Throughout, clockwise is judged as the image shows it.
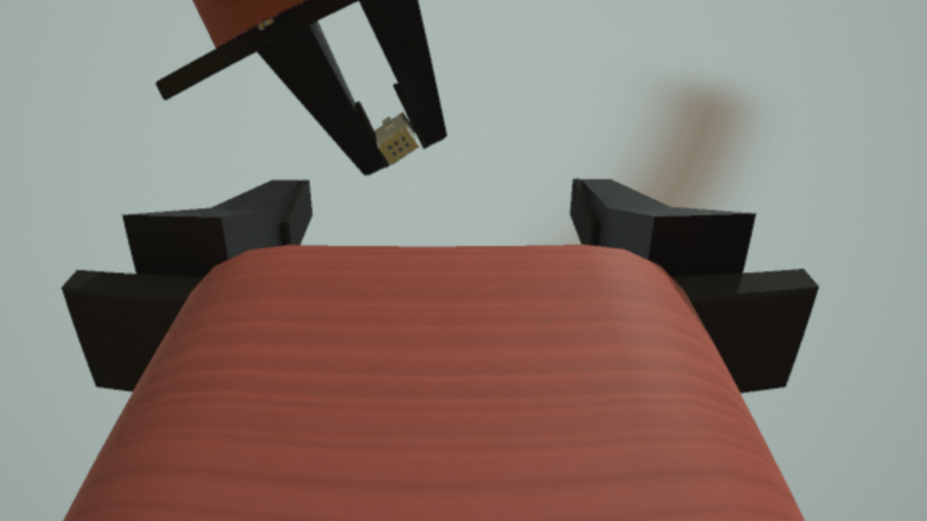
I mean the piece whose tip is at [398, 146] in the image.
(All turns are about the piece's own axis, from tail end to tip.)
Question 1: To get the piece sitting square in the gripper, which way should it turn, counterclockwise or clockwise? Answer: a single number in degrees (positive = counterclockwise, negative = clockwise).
-8
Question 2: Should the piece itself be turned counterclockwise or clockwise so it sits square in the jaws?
Clockwise
